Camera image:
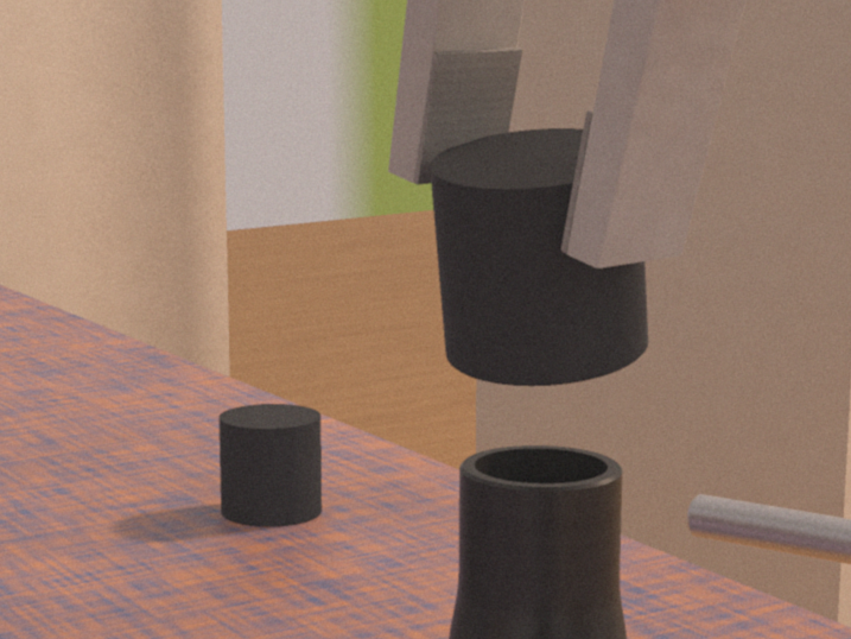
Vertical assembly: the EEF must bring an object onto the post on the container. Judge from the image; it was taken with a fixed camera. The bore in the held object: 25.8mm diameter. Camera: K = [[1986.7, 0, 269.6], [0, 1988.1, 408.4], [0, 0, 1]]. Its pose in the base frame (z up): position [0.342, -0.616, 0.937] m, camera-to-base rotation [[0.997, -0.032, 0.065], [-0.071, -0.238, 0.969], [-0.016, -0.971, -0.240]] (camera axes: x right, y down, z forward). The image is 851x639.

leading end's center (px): [546, 348]
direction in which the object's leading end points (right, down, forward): [0.11, 0.92, 0.38]
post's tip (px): [540, 465]
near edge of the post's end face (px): [540, 486]
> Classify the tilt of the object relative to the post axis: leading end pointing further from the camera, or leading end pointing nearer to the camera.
further
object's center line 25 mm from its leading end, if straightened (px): [549, 177]
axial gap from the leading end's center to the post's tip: 18.0 mm
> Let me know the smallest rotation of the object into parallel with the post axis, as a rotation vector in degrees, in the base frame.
[-8, 6, 0]
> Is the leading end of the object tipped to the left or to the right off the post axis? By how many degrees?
right, 4 degrees
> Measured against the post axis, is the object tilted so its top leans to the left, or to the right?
left
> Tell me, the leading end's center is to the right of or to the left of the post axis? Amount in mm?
right, 0.5 mm
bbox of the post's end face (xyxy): [462, 445, 619, 487]
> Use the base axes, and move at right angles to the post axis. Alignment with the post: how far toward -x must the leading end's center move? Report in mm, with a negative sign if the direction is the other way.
0.4
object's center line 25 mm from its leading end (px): [535, 184]
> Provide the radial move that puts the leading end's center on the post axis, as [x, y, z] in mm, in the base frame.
[-0.4, 0.6, 0.0]
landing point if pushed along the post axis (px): [544, 466]
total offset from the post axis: 0.7 mm
